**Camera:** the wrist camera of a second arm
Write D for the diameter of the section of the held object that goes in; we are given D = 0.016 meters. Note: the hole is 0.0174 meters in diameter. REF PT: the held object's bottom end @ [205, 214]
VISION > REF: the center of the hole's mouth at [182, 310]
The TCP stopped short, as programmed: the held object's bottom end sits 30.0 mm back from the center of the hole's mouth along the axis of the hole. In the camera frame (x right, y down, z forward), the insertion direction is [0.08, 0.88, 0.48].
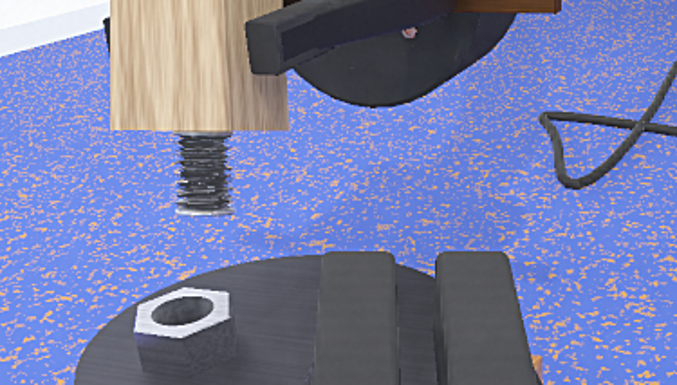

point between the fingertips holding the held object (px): [188, 46]
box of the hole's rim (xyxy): [151, 296, 213, 326]
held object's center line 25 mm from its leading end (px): [202, 115]
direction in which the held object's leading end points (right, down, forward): [0.00, 0.98, 0.18]
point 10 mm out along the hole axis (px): [176, 278]
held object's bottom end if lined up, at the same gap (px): [162, 210]
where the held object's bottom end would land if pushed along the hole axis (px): [223, 316]

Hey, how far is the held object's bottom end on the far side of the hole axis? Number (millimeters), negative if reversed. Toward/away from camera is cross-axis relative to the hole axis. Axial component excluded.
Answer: -7.8

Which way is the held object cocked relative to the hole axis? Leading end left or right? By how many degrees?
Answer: 9.0° left

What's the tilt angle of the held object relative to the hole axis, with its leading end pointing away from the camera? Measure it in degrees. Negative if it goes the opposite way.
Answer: -16.7
